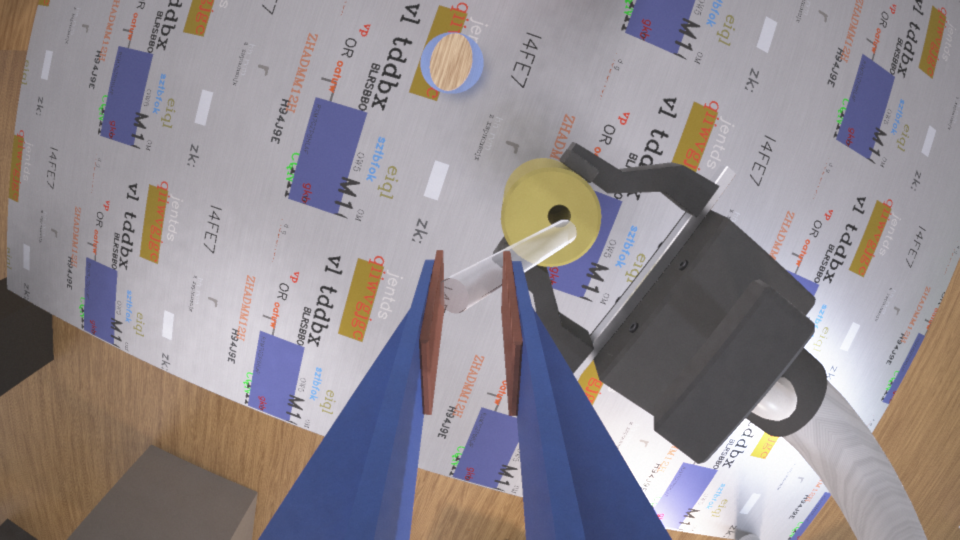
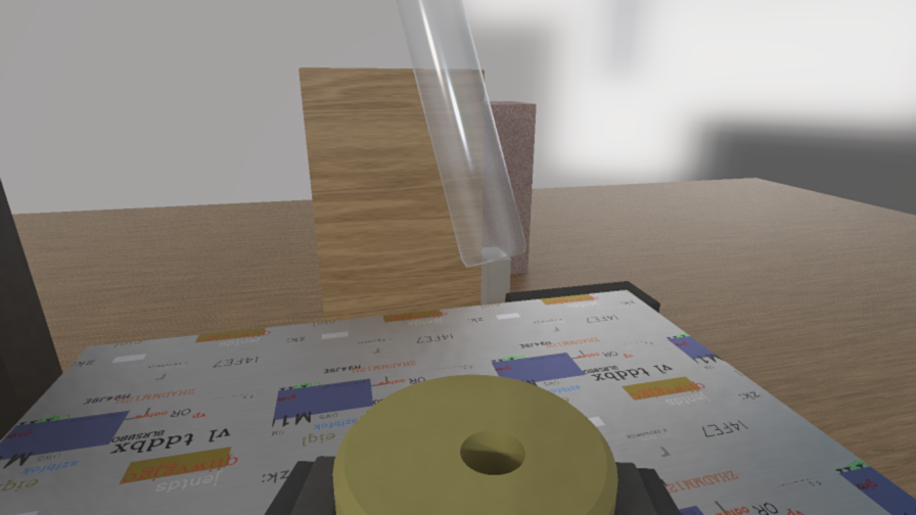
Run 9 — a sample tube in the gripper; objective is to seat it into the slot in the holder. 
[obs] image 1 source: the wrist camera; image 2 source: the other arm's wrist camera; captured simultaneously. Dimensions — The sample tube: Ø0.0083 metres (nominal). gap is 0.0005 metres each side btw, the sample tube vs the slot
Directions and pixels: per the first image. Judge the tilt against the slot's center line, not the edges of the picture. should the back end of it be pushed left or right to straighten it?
right
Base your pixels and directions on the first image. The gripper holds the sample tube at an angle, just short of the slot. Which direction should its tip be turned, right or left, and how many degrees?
Left, 25.0 degrees
